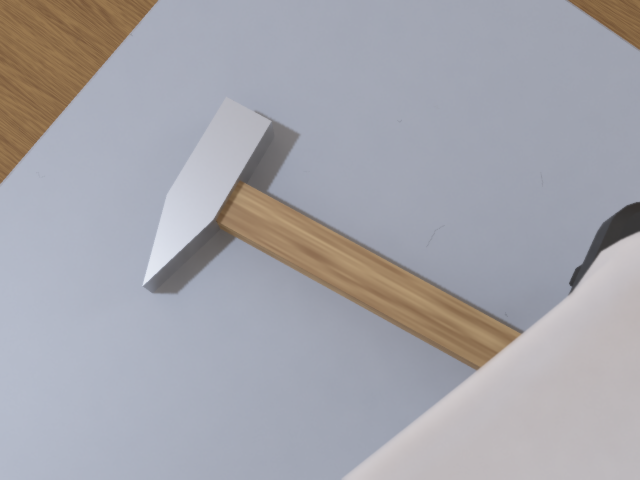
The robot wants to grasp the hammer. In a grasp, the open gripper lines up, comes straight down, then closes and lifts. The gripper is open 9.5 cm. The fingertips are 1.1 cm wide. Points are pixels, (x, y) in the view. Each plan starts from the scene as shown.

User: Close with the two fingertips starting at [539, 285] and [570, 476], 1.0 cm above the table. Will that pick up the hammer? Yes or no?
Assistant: No

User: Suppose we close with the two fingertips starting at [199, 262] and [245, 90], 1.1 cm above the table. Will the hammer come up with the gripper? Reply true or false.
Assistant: true

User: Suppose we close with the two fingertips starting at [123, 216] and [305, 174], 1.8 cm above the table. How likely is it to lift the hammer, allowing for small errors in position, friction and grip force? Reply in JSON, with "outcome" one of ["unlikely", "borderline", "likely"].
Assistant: {"outcome": "likely"}
